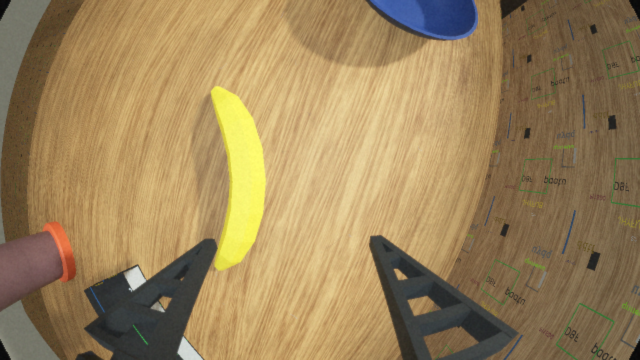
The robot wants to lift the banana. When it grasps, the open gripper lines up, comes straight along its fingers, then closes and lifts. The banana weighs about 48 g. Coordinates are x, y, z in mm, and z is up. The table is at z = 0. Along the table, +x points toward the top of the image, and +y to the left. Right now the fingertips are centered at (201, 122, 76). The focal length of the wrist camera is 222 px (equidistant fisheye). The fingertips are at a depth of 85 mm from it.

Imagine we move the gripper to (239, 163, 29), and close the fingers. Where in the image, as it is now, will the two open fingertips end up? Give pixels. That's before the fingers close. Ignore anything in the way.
(189, 159) and (283, 153)

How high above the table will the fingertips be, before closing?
29 mm

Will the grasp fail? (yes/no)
yes
